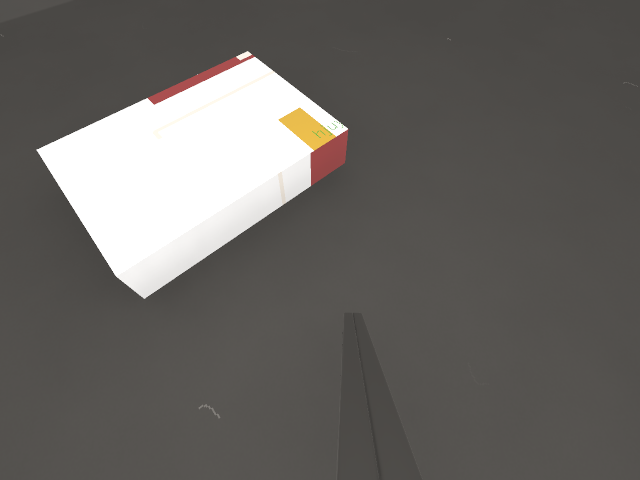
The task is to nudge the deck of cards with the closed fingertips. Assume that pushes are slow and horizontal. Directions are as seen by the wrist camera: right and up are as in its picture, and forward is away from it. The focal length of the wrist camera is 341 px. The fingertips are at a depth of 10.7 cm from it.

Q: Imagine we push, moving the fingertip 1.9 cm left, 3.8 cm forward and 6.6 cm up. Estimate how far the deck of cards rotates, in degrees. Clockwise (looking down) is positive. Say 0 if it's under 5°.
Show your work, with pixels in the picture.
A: The push goes from [352, 317] to [298, 141].
In the picture, it goes mostly up.
The center of mass is at [203, 156].
The push's line passes right of the center of mass.
Pushing up, right of the center of mass, turns it counterclockwise.
Answer: -15

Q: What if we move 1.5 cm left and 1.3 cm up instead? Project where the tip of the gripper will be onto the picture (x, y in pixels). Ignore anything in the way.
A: [303, 275]
